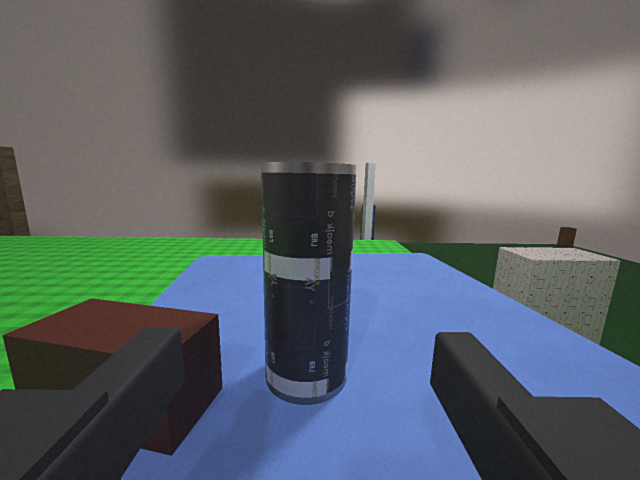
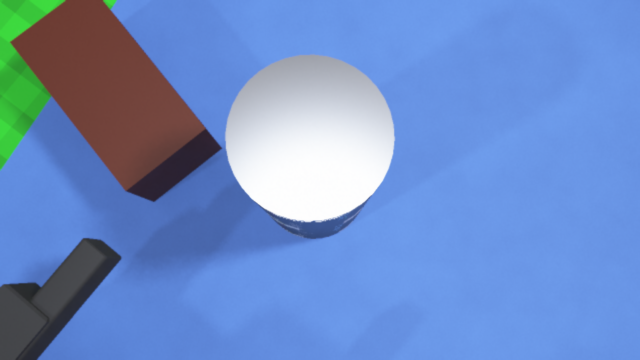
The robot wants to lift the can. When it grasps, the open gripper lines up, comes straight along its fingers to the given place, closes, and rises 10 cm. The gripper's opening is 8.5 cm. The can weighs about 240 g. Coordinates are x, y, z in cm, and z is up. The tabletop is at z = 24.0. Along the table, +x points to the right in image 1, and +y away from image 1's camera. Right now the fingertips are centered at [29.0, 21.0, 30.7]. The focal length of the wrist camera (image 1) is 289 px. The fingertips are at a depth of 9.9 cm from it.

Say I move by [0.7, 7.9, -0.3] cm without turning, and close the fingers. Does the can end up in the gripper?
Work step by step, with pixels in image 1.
Open fingertips: [255, 281] and [394, 284]
Their height above the table: 6.4 cm
Way in: clear.
The fingers overlap it by 2.6 cm from their tips.
Width at the pads: 5.2 cm
Once gripped, the pads press on it about 5° from head-on.
Weight: about 240 g
Center of mass: [307, 277]
The pads can hold that.
Answer: Yes.
